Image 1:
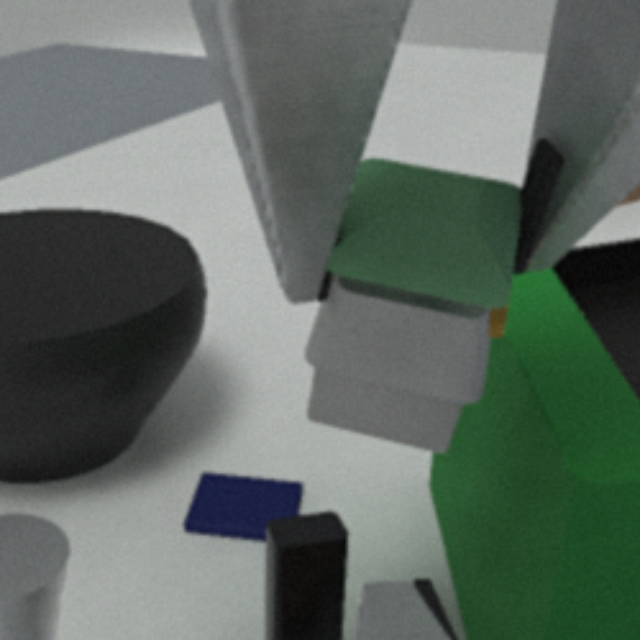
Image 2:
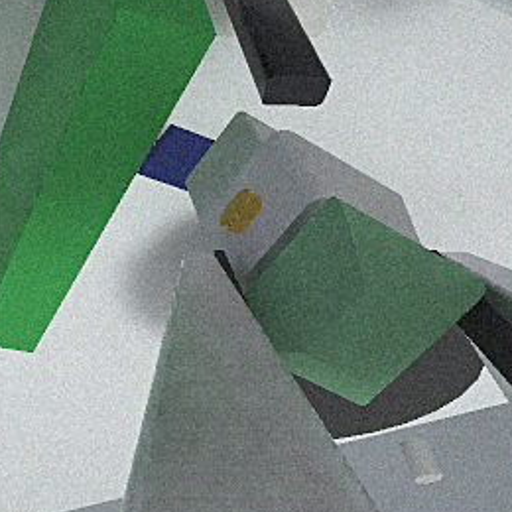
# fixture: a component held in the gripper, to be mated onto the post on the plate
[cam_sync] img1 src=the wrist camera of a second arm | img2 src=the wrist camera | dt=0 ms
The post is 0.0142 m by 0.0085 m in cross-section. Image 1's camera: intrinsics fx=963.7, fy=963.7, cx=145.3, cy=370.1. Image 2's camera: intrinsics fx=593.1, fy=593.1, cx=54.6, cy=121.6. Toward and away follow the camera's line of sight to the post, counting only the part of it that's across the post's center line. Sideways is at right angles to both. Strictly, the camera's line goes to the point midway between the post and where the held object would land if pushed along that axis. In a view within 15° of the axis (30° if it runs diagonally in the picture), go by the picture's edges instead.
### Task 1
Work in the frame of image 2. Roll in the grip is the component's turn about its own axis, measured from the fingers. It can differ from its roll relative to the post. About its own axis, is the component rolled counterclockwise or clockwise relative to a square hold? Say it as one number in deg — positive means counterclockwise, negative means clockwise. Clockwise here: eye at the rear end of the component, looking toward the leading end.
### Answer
-30.3

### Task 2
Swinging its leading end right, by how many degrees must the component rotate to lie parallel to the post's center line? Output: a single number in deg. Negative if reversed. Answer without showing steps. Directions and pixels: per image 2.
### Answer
+9.3

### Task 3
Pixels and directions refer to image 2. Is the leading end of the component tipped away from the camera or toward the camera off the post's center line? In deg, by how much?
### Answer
Away, 15.8°

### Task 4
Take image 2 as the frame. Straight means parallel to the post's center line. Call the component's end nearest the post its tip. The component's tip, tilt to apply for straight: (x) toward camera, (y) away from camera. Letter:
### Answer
x

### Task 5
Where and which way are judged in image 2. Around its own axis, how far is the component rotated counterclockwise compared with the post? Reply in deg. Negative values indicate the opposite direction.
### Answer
-29.6

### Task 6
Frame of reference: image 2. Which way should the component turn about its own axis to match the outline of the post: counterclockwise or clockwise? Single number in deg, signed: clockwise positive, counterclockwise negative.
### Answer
-29.6

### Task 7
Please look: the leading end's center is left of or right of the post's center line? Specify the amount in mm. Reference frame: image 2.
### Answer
Left, 13 mm

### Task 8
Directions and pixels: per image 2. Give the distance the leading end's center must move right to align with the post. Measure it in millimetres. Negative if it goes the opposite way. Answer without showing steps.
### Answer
+13
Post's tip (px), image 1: (307, 528)
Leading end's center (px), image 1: (383, 400)
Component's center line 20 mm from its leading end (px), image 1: (405, 317)
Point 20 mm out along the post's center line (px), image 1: (310, 437)
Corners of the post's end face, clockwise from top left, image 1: (263, 520), (335, 510), (351, 537), (276, 548)
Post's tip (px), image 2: (296, 91)
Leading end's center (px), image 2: (259, 175)
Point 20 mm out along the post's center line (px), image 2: (325, 153)
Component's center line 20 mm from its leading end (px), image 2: (298, 233)
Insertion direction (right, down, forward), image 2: [0.01, -0.66, 0.75]
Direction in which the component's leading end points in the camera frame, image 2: [0.00, -0.40, 0.92]
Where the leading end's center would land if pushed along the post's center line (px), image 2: (233, 95)
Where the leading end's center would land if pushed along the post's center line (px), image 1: (375, 513)

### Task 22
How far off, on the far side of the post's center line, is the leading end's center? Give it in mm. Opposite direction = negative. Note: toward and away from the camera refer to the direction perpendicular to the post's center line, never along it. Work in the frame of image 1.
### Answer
+6

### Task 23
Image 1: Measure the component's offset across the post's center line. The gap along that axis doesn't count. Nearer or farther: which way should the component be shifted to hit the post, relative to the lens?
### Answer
Nearer

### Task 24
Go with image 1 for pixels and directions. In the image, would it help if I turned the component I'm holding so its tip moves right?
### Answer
Yes

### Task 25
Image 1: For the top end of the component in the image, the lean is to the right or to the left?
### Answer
right
